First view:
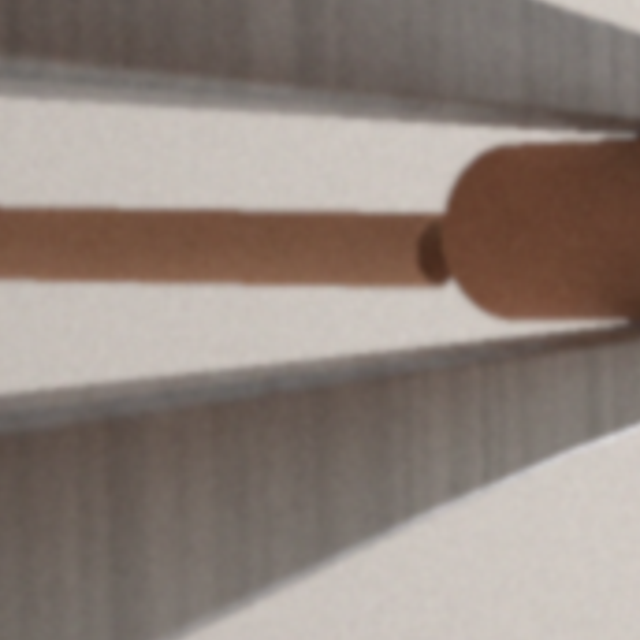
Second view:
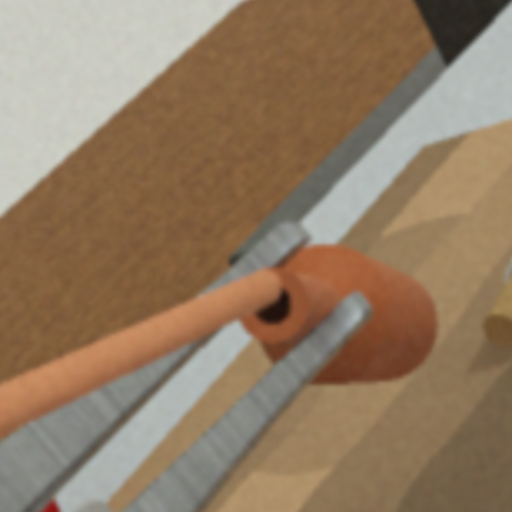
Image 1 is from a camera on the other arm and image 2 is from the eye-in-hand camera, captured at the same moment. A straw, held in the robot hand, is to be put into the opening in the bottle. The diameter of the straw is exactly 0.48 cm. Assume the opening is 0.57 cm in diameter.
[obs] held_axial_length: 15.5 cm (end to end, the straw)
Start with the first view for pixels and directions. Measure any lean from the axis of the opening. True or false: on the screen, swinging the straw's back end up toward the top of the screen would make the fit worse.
True
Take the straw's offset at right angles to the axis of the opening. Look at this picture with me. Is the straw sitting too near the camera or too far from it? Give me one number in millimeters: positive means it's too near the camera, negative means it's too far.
-2.0 mm
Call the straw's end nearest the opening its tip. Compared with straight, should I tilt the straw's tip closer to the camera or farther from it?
Closer to the camera.
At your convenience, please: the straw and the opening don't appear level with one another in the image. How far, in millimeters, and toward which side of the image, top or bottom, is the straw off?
Toward the bottom, 1.0 mm
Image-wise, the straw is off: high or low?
Low
